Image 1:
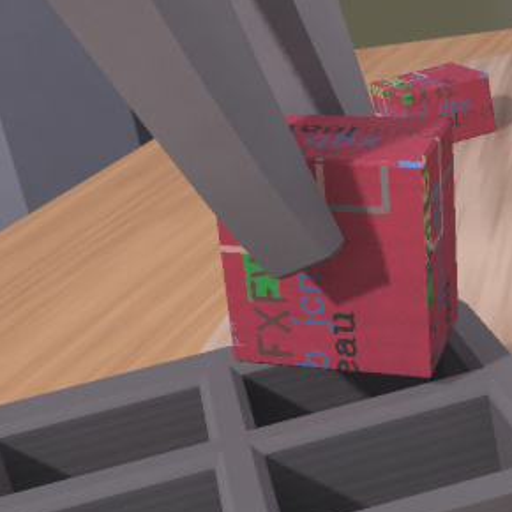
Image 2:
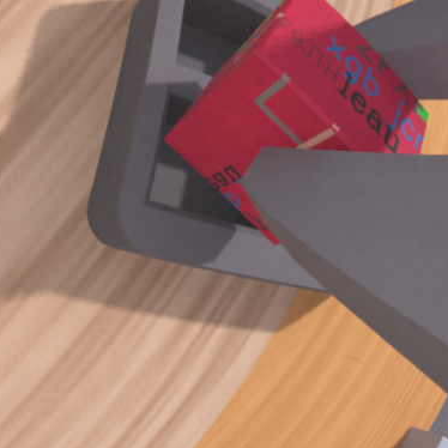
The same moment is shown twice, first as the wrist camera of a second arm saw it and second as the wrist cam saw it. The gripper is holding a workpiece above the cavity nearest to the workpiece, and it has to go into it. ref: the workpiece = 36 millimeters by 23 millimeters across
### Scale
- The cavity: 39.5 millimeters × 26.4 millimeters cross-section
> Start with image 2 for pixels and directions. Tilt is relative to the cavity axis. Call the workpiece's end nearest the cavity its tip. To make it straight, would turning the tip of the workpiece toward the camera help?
Yes
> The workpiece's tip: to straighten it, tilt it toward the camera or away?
Toward, by 2°.
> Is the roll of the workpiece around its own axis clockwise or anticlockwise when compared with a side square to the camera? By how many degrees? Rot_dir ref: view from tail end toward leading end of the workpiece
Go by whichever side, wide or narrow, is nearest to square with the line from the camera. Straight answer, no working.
anticlockwise, 22°
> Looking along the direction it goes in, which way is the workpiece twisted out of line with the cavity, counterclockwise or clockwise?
It's twisted 29° clockwise out of line.
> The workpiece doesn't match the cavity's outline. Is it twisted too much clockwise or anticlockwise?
clockwise
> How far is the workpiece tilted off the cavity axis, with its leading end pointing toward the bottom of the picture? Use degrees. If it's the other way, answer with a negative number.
8
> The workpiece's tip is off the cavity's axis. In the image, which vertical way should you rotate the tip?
Up
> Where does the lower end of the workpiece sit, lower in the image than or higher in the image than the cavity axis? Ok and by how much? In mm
higher, 1 mm
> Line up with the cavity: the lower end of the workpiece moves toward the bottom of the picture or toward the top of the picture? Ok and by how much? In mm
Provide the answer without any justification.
down, 1 mm
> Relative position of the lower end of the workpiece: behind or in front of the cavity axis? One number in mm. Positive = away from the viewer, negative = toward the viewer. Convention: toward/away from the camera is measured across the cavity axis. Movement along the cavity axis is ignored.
0
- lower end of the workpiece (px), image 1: [349, 340]
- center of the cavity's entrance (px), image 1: [350, 366]
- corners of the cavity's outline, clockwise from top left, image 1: [239, 366], [433, 316], [472, 366], [255, 424]
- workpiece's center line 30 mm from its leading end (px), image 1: [337, 187]
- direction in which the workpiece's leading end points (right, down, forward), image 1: [0.07, 0.90, 0.43]
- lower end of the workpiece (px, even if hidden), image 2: [244, 158]
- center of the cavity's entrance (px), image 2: [233, 166]
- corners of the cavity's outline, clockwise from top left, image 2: [174, 90], [295, 138], [282, 235], [152, 199]
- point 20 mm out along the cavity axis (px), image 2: [286, 152]
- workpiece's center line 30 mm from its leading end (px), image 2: [326, 108]
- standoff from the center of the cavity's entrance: 6 mm
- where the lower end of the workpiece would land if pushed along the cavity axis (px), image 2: [231, 161]
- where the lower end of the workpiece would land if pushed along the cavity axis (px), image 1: [354, 367]
